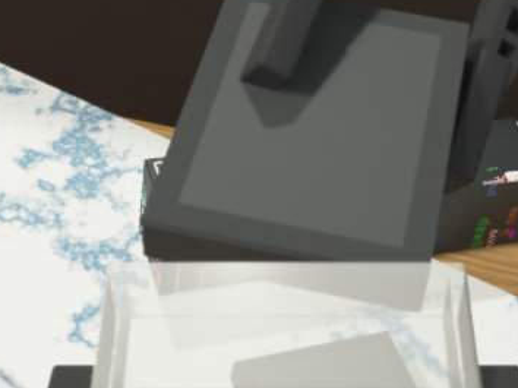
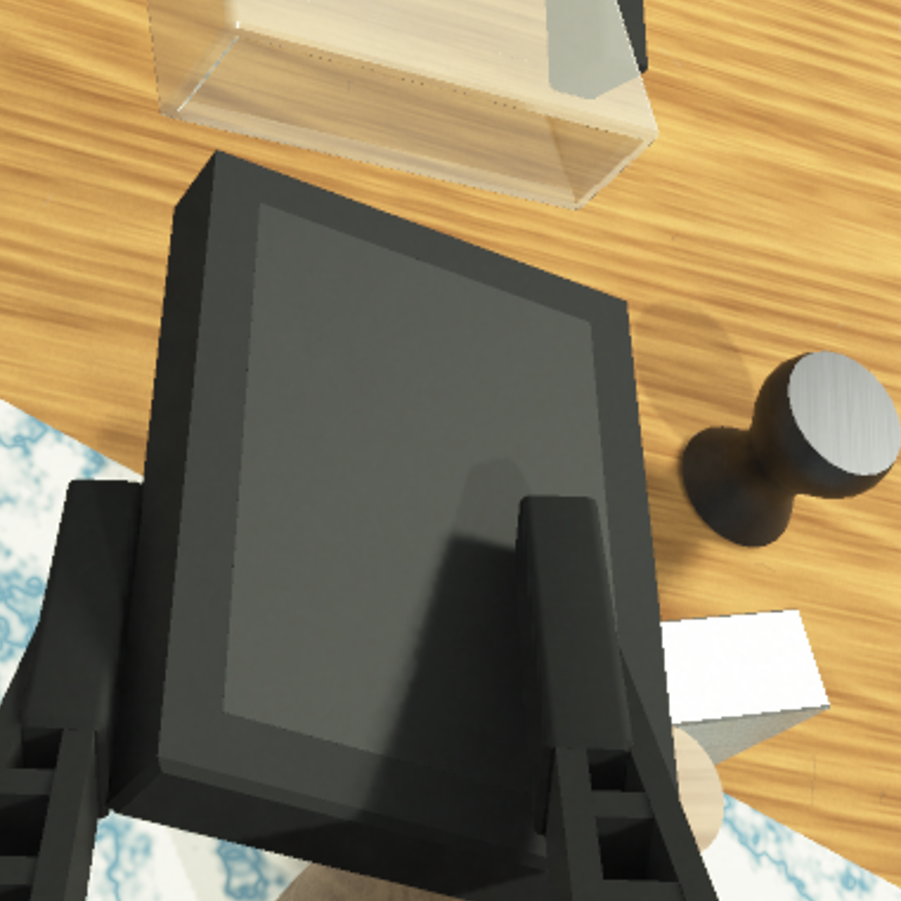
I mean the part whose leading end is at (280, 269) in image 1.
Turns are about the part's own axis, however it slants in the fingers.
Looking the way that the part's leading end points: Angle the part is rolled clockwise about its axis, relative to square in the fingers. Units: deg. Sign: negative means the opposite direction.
27
